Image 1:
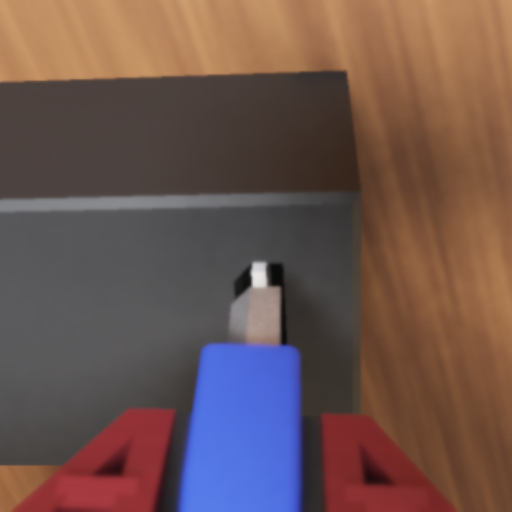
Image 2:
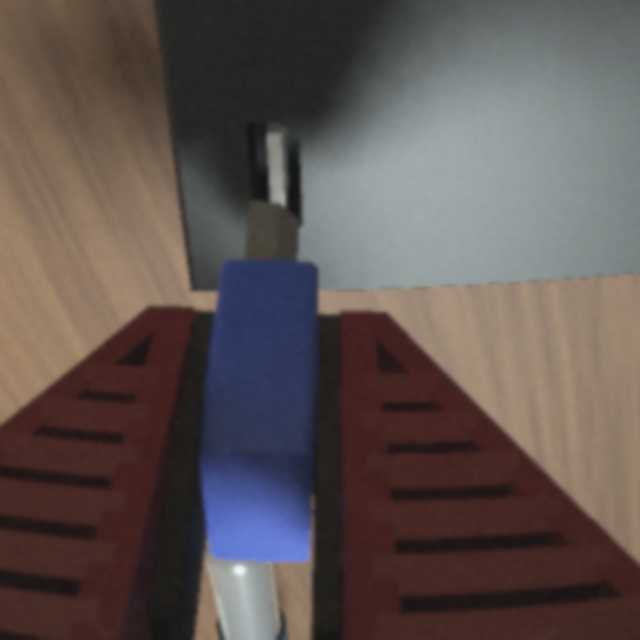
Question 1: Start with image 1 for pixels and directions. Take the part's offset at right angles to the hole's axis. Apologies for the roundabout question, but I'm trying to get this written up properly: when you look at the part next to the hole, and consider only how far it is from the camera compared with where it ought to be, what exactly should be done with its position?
Move it farther from the camera

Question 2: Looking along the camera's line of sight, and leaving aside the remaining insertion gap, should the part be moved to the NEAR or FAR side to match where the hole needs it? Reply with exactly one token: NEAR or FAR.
FAR

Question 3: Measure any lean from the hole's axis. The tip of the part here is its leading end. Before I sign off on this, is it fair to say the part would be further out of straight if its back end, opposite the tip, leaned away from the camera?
No

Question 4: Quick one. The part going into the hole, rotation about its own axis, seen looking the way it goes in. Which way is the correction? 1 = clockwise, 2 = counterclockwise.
2
